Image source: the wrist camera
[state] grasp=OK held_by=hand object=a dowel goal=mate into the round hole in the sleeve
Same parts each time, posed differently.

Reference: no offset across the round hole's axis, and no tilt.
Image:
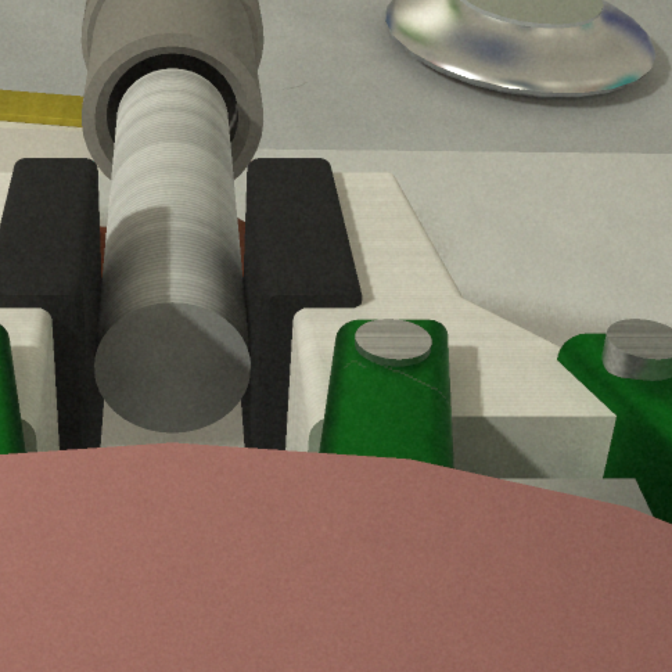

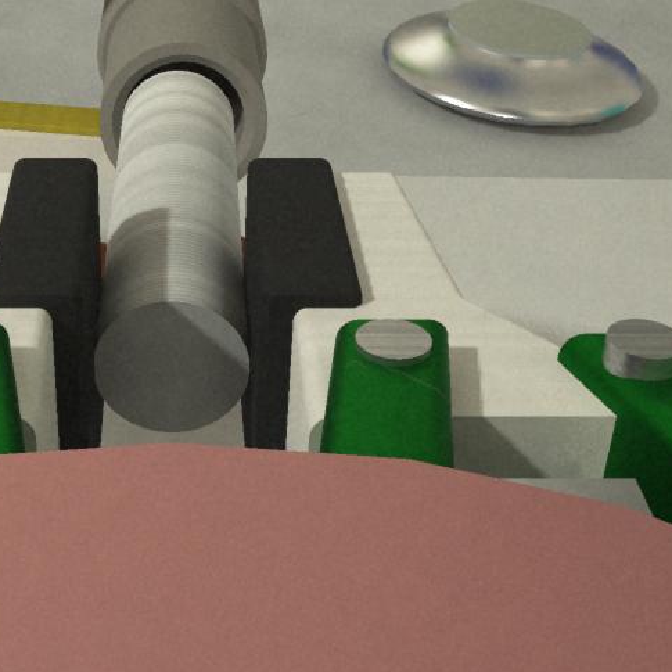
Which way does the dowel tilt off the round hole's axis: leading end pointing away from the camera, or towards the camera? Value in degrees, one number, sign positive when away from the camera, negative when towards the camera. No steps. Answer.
-1

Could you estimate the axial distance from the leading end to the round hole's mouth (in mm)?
11 mm

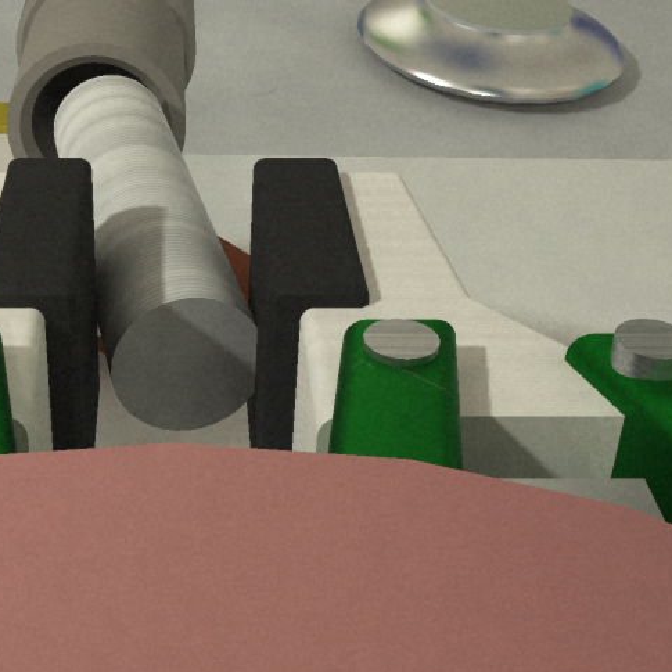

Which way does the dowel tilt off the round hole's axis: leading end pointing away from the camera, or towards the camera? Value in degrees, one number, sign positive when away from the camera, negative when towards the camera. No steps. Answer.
+2

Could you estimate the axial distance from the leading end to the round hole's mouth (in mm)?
2 mm
